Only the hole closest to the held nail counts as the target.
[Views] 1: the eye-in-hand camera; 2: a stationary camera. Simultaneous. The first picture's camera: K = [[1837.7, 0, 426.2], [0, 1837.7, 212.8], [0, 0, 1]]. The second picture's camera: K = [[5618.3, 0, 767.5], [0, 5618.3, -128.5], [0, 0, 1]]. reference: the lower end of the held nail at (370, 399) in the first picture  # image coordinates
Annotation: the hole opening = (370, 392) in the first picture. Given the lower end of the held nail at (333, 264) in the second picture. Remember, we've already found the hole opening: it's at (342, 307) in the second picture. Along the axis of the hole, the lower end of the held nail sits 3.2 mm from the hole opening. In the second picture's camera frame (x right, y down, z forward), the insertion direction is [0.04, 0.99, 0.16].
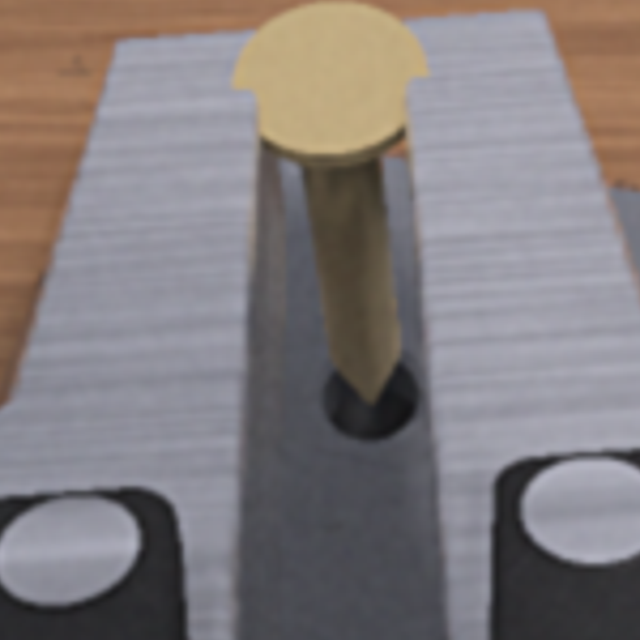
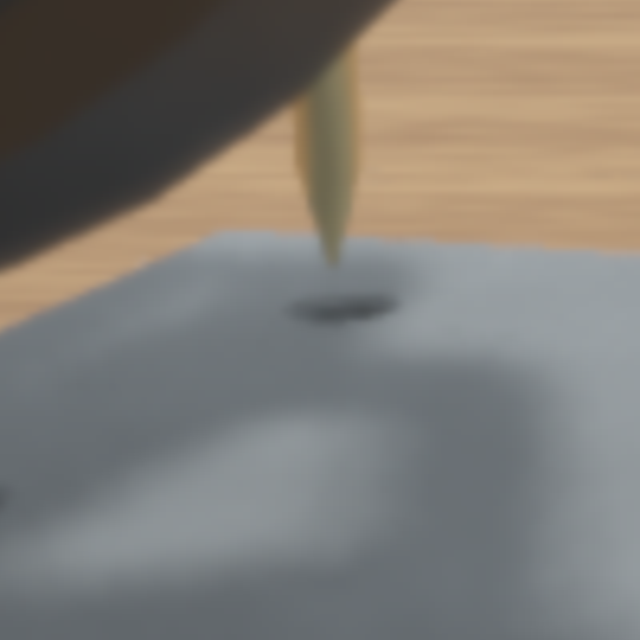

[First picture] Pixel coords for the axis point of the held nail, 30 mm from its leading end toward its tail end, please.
(332, 87)

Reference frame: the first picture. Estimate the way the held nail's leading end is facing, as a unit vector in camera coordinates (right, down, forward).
[0.04, 0.57, 0.82]

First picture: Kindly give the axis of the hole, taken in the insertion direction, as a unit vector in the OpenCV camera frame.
[0.04, 0.54, 0.84]

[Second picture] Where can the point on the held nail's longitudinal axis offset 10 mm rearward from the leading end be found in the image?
(325, 98)

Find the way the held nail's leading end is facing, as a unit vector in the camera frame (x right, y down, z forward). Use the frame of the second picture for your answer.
[0.03, 0.99, 0.13]

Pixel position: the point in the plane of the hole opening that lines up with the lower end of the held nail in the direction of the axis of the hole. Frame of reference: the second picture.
(336, 316)

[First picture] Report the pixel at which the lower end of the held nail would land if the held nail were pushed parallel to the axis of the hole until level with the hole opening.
(374, 423)

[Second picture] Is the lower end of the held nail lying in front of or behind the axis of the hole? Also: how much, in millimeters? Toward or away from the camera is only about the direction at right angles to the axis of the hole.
In front, 2.1 mm

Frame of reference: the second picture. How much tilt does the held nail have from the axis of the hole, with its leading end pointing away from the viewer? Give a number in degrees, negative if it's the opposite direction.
-1
